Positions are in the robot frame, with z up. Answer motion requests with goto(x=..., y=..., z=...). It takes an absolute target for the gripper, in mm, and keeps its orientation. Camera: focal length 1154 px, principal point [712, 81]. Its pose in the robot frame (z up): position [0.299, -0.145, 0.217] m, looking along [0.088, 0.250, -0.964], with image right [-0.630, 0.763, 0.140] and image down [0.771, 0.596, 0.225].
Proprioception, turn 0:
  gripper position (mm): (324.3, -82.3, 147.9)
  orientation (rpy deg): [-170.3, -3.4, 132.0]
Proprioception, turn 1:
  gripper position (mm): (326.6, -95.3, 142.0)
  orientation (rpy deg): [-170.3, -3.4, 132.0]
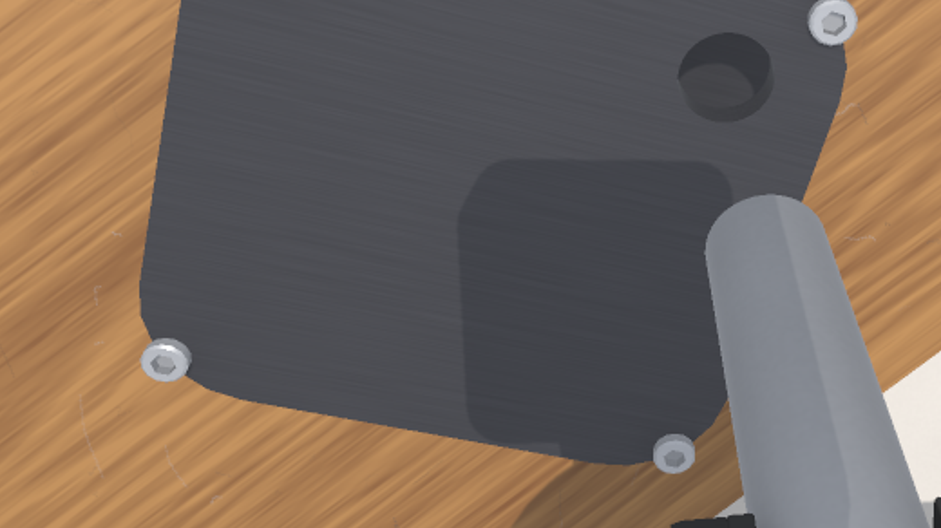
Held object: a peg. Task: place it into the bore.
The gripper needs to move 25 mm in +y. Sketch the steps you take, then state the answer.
Now at (326.6, -95.3, 142.0)
Move by (0.0, 25.0, 0.0)
x: 326.6 + 0.0 = 326.6
y: -95.3 + 25.0 = -70.3
z: 142.0 + 0.0 = 142.0
Answer: goto(x=326.6, y=-70.3, z=142.0)

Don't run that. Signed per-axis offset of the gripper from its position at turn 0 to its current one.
(2.3, -13.0, -5.9)

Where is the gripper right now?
(326.6, -95.3, 142.0)
